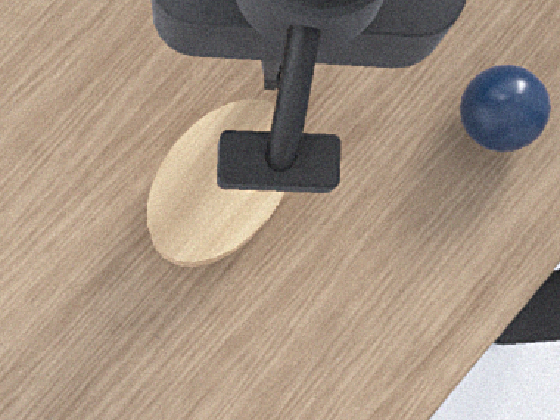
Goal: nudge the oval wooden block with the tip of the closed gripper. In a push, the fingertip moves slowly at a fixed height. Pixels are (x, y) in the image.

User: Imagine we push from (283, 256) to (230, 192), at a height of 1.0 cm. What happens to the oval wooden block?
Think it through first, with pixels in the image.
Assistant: In the image, it goes mostly up.
The center of mass is at (221, 183).
The push's line passes through the center of mass.
Pushing up, through the center of mass, slides it with almost no turn.
Answer: It slides along with almost no turn.
